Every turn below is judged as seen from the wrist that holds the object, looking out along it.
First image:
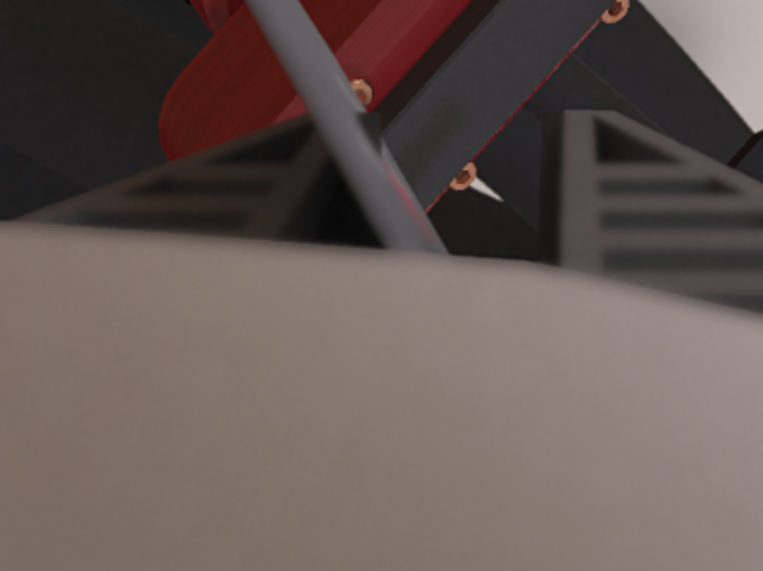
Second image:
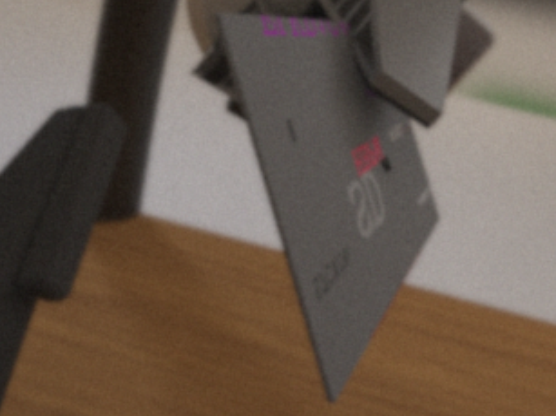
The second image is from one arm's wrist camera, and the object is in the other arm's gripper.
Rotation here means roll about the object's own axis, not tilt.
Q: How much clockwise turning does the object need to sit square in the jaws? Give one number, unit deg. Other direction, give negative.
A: 30
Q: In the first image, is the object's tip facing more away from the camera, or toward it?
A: away
